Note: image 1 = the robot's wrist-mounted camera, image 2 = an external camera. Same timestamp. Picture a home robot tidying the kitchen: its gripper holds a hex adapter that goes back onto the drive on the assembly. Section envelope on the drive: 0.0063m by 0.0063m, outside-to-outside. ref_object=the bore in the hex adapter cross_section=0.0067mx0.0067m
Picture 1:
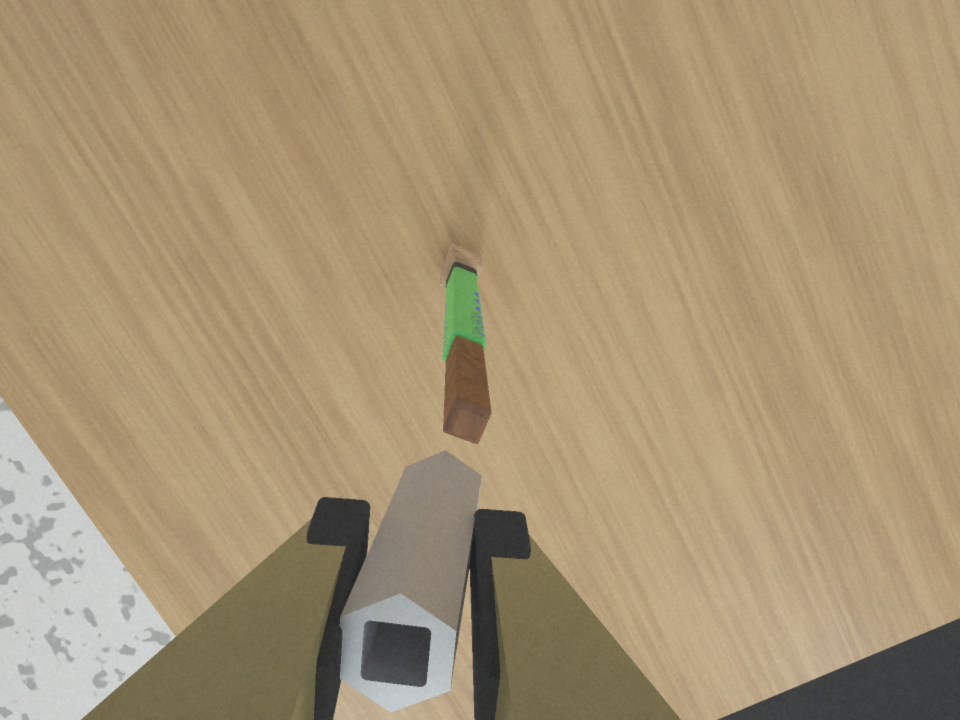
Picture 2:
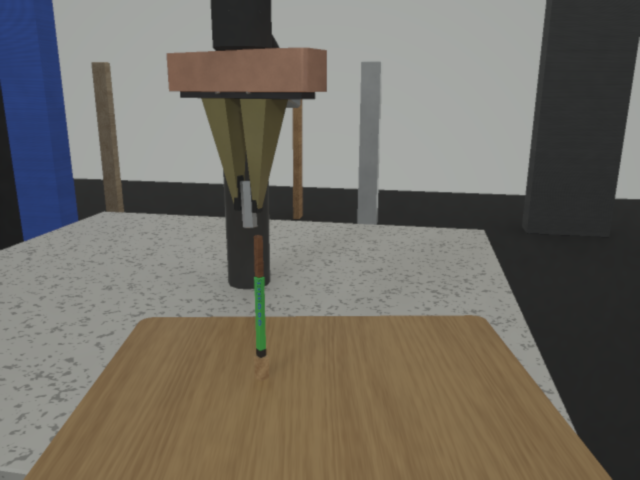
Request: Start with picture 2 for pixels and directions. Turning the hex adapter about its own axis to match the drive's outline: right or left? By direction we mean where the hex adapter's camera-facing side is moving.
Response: left

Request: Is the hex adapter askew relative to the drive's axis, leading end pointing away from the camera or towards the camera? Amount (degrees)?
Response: 6° towards

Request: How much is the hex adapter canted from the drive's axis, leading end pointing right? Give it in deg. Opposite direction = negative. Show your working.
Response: Leading end at [250, 226]
30 mm back along its center line: [248, 195]
If it were straight, that would be at [249, 195]
The difference has a component of 1.2 px left
At about 1.08 px/mm, that's 1.2 / 1.08 = 1.1 mm
Its rear end leans asin(1.1 / 30) = 2° that way, so its leading end points right
So: 2

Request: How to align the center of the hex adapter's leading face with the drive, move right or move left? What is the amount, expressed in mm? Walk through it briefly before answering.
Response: Leading end at [250, 226], drive at [258, 235]
Gap along the axis ≈ 9.7 mm
Pushed straight on, it lands at [250, 236]
Its miss has a component of 7.6 px left
Scale that way ≈ 1.06 px/mm
Offset = 7.6 / 1.06 = 7.2 mm
So: 7.2 mm right

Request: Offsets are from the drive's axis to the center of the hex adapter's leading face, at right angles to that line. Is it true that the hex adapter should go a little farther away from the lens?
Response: Yes

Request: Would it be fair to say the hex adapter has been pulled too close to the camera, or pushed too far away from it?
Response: pulled
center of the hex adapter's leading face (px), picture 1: [441, 490]
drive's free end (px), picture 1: [467, 424]
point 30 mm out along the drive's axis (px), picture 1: [470, 511]
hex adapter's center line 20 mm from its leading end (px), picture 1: [425, 550]
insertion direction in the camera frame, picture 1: [-0.03, -0.29, 0.96]
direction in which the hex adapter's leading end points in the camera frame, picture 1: [0.06, -0.22, 0.97]
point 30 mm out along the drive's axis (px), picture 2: [257, 204]
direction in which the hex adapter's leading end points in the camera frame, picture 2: [0.05, 0.99, 0.16]
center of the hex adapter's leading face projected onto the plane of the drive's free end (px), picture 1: [442, 464]
